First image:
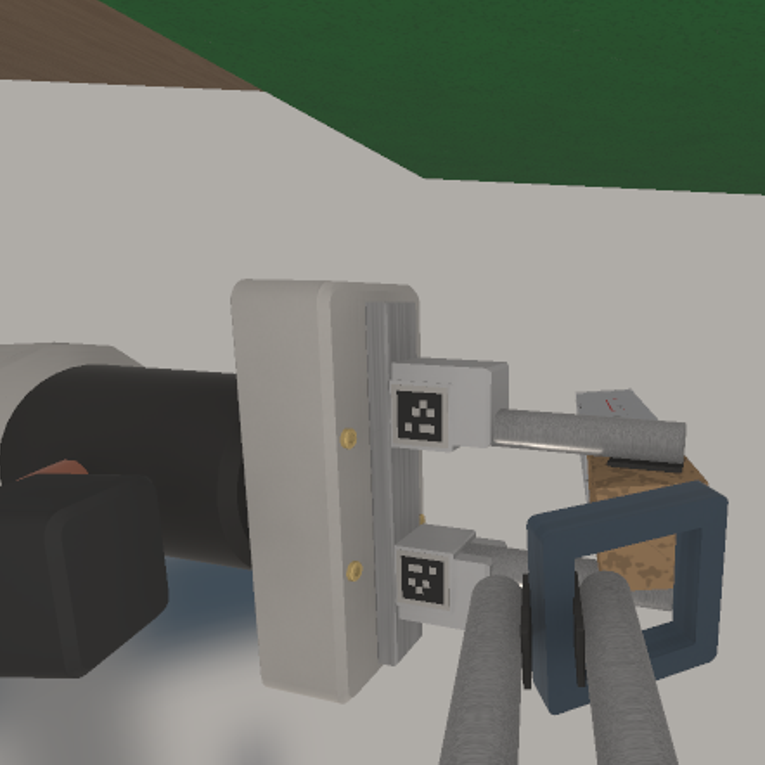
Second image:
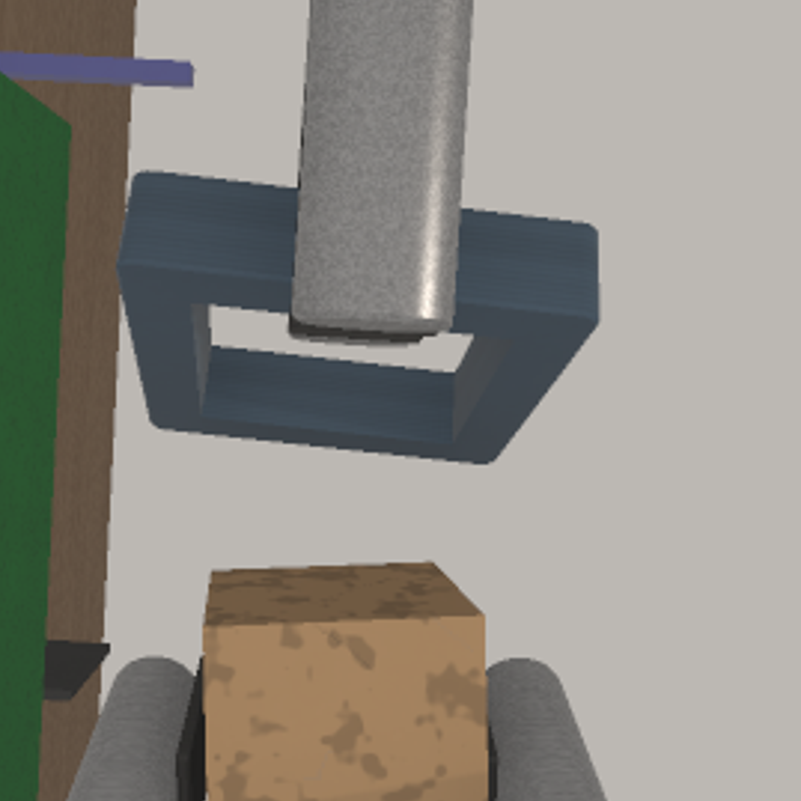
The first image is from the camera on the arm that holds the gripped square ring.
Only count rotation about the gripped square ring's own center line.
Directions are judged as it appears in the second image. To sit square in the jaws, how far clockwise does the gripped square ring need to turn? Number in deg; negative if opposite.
+1

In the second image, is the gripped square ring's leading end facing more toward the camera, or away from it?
Toward
